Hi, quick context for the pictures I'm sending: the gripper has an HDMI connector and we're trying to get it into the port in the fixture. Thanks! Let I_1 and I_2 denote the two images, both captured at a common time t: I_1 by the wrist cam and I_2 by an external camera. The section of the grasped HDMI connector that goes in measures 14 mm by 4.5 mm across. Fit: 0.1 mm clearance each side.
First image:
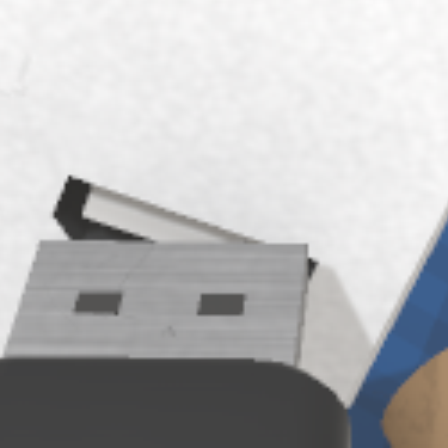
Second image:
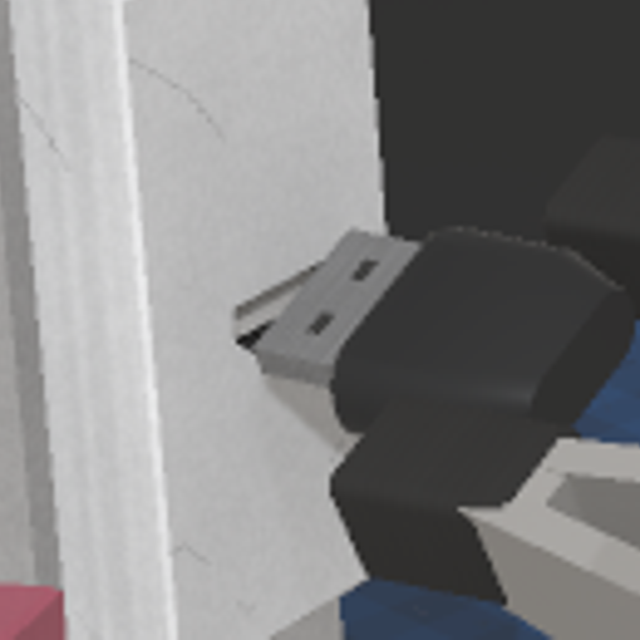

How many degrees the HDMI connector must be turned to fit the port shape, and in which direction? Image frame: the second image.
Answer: 22° clockwise
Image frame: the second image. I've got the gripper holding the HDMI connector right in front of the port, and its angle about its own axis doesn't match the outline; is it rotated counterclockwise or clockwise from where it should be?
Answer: It's rotated 22° counterclockwise from where it should be.
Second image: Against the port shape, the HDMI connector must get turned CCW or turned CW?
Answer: CW
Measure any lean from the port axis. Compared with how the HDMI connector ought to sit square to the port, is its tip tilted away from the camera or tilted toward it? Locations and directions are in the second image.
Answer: Toward it
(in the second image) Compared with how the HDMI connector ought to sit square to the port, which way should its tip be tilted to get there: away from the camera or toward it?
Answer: Away from the camera
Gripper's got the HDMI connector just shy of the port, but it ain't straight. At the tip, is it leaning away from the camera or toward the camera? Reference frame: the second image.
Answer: Toward
